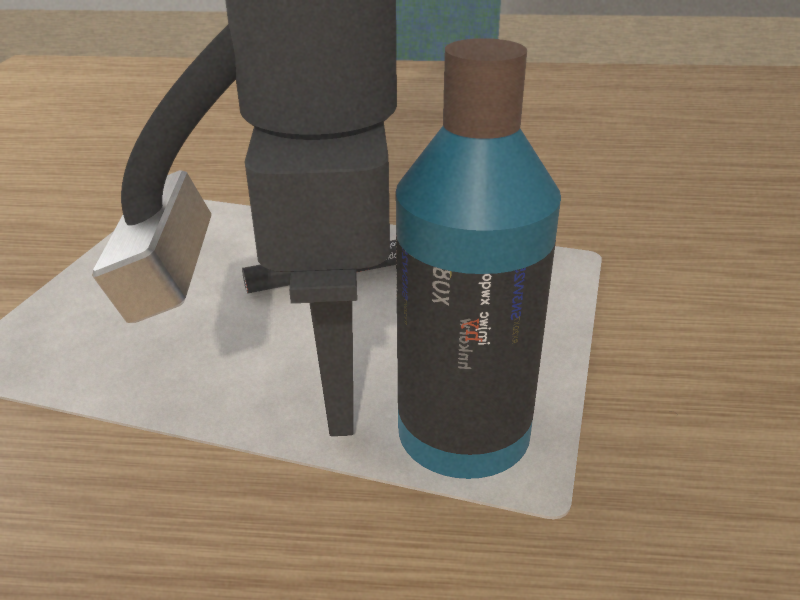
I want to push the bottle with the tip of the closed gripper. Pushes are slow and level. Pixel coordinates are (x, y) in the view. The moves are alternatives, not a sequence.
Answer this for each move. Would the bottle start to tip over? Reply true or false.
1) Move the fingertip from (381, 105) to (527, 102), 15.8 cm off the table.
true
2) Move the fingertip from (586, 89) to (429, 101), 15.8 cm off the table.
true
